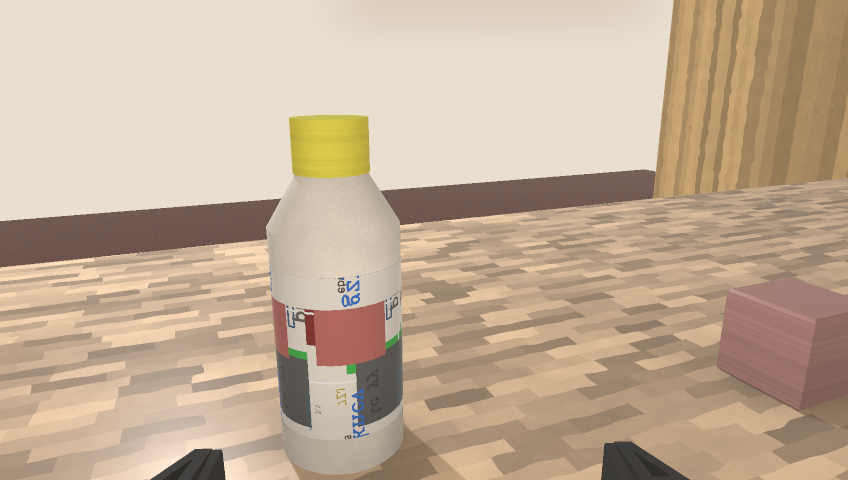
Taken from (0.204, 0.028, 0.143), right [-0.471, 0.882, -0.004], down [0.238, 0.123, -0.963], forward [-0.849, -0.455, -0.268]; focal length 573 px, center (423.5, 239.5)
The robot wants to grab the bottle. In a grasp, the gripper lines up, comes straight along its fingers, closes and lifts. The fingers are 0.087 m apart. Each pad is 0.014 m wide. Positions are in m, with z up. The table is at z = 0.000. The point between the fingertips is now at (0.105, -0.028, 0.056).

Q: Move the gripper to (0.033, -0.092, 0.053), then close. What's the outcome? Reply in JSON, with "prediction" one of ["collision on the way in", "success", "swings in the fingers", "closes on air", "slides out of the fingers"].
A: {"prediction": "success"}

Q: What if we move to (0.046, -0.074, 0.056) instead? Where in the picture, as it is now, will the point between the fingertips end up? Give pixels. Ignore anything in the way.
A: (380, 335)

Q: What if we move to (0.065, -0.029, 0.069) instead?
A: (480, 347)

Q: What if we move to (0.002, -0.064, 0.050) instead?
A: (458, 313)

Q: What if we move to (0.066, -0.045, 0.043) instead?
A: (426, 415)
